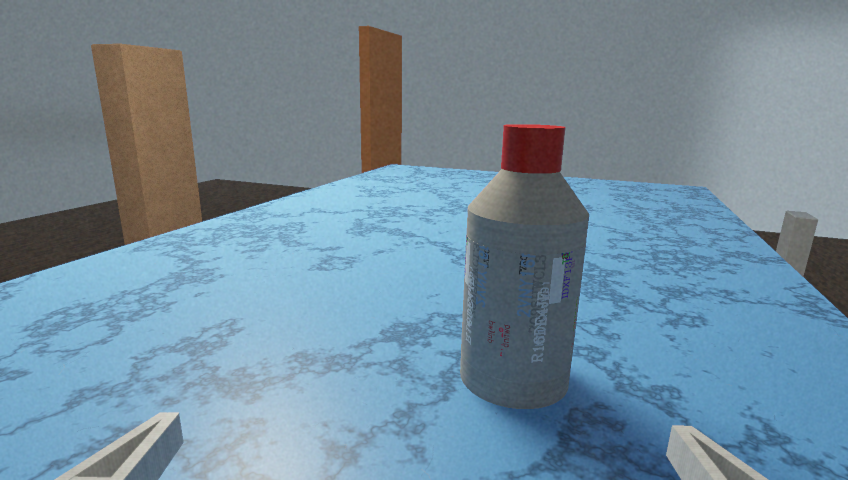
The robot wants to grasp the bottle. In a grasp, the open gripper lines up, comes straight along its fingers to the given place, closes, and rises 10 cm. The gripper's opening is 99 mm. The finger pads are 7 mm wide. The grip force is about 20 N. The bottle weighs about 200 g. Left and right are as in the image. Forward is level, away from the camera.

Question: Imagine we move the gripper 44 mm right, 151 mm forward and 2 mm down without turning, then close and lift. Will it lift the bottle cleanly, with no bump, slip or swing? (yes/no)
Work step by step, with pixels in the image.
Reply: Open fingertips: (413, 234) and (609, 238)
Their height above the table: 77 mm
Way in: clear.
The fingers overlap it by 34 mm from their tips.
Width at the pads: 57 mm
Once gripped, the pads press on it head-on.
Weight: about 200 g
Center of mass: (521, 281)
The pads can hold that.
Answer: yes

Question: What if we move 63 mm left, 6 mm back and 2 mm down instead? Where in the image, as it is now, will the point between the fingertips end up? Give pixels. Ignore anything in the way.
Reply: (93, 459)

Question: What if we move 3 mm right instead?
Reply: (438, 434)

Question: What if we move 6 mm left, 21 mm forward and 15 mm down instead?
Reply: (399, 427)

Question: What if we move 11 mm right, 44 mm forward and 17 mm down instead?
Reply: (459, 384)
